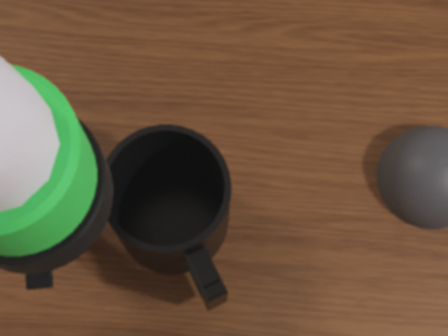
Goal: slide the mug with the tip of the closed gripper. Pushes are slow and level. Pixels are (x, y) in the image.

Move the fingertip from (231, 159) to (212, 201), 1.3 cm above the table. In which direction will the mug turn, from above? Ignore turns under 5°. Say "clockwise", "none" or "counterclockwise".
clockwise

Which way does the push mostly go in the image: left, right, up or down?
down
